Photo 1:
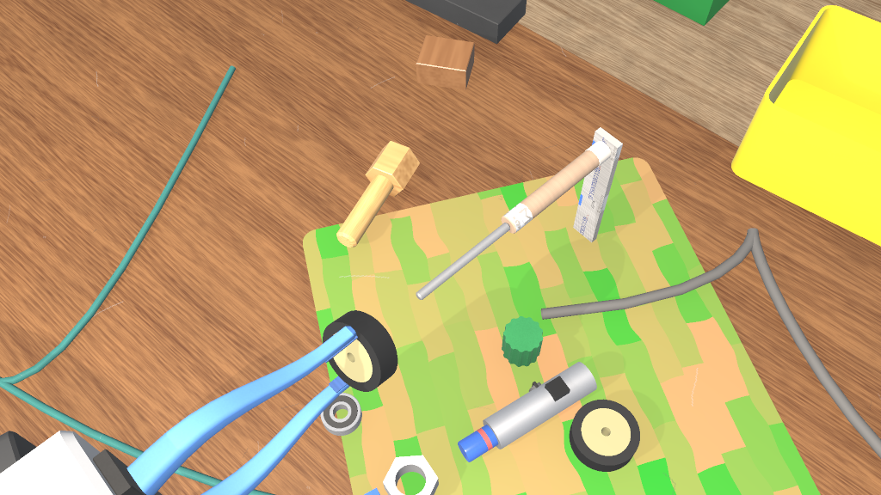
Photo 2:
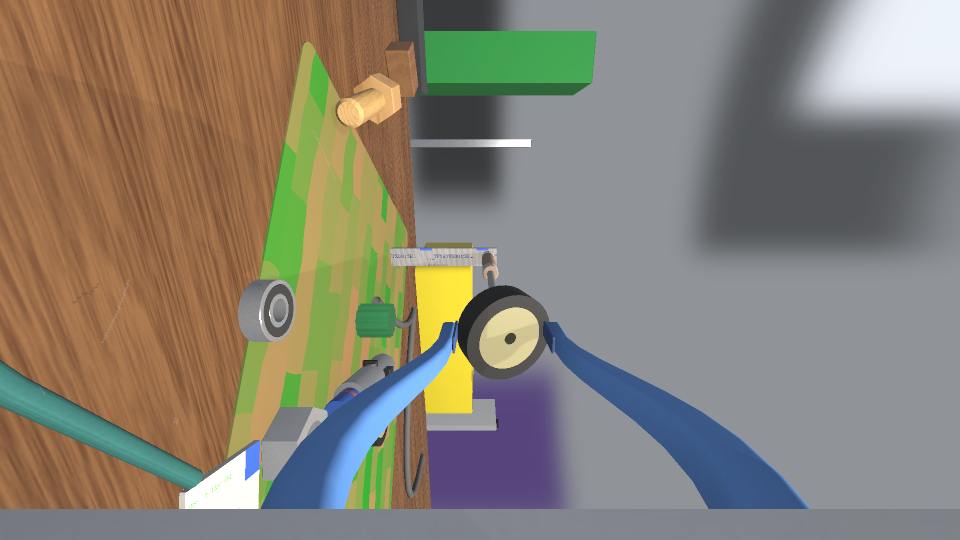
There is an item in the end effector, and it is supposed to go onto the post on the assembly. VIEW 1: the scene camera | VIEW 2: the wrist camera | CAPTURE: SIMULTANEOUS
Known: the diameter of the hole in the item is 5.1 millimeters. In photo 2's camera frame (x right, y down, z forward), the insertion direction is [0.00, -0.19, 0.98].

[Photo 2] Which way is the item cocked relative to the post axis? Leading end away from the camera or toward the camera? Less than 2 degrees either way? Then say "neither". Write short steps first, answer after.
Leading end at x=496, y=325
10 mm back along its center line: x=507, y=335
If it were straight, that would be at x=497, y=333
The difference has a component of 3.9 px away from the camera
At about 2.32 px/mm, that's 3.9 / 2.32 = 1.7 mm
Its rear end leans asin(1.7 / 10) = 10° that way, so its leading end points toward the camera
=> Toward
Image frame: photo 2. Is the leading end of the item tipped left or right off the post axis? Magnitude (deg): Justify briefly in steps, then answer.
Leading end at x=496, y=325
10 mm back along its center line: x=507, y=335
If it were straight, that would be at x=497, y=333
The difference has a component of 8.9 px right
At about 2.46 px/mm, that's 8.9 / 2.46 = 3.6 mm
Its rear end leans asin(3.6 / 10) = 21° that way, so its leading end points left
=> 21 degrees left
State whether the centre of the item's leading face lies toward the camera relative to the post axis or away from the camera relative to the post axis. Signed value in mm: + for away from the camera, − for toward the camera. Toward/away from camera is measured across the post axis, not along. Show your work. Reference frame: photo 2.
Photo 2: leading end at x=496, y=325, post at x=493, y=297
Photo 1: leading end at x=369, y=344, post at x=418, y=297
Let g be the gap along the axis, d the offset away from photo 2's camera, and s the offset to the right in photo 2
s ≈ -0.6 mm
In photo 2 it looks 12.2 mm out along the axis: 0.27 g + 0.96 d + 0.01 s = 12.2
In photo 1 it looks 32.4 mm out along the axis: 0.96 g - 0.15 d - 0.24 s = 32.4
Solving: g = 34.1 mm, d = 3.1 mm
=> 3.1
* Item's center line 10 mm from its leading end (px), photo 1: x=355, y=354
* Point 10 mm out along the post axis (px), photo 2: x=494, y=302
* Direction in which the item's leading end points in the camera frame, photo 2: [-0.38, -0.28, 0.88]
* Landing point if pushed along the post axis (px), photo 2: x=493, y=303
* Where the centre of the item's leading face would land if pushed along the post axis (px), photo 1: x=422, y=301
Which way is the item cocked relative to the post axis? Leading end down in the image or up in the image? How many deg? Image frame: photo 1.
3 degrees down
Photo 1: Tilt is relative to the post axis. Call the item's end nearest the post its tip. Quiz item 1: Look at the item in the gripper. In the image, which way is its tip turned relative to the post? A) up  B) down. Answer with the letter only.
B
